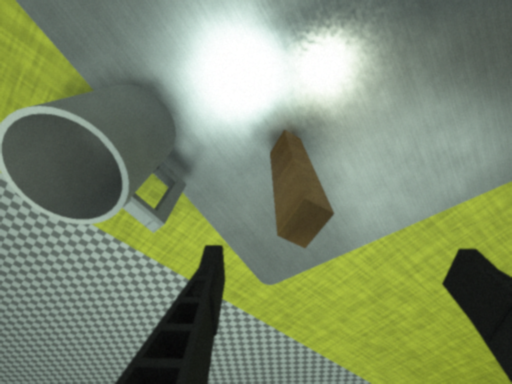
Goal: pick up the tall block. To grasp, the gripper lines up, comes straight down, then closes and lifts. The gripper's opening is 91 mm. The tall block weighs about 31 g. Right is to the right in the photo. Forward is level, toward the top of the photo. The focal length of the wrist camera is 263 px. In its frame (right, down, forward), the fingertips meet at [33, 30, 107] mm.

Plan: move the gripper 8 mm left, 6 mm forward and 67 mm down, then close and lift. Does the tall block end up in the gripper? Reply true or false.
true

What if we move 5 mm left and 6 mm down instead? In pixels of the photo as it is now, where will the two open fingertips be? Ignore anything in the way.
[215, 254] and [429, 257]

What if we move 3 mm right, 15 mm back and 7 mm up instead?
[231, 302] and [454, 305]

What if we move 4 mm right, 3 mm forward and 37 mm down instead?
[240, 208] and [413, 210]

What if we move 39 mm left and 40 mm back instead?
[149, 324] and [338, 327]

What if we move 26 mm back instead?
[226, 306] and [427, 310]

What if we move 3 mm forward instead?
[224, 256] and [452, 260]

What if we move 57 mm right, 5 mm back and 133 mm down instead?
[309, 157] and [416, 158]
